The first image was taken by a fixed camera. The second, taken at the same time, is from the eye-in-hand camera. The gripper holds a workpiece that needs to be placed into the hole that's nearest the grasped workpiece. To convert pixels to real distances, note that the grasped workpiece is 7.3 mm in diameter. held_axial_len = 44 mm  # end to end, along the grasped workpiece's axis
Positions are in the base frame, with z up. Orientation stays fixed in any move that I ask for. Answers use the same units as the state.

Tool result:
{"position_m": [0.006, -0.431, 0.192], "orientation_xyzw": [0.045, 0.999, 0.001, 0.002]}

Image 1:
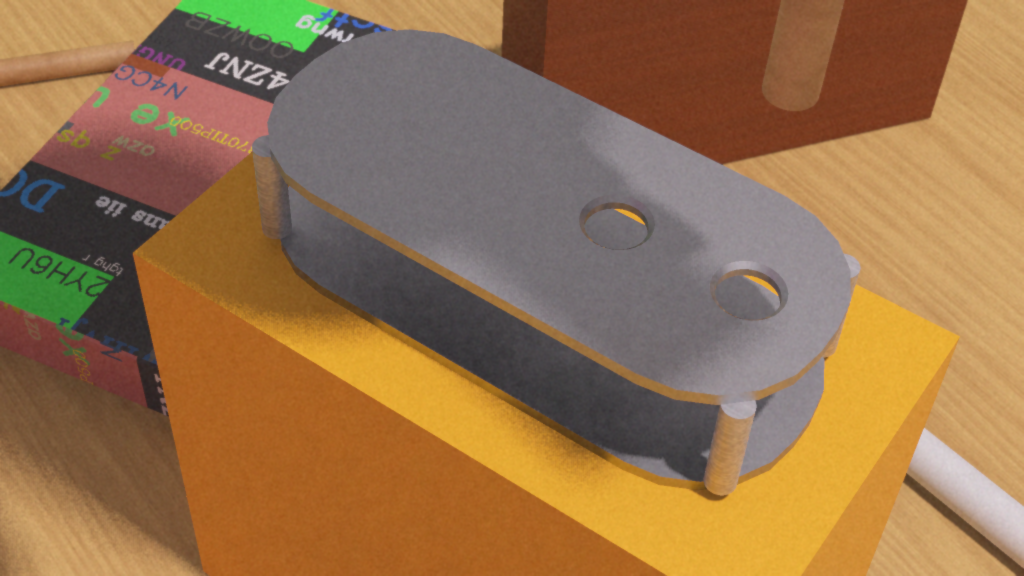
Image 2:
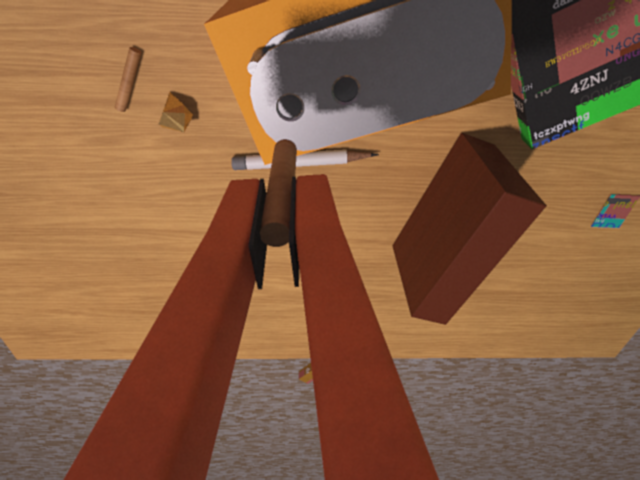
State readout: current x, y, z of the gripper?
[0.006, -0.431, 0.192]
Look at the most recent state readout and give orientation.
[0.045, 0.999, 0.001, 0.002]
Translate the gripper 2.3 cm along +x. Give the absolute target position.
[0.029, -0.431, 0.192]
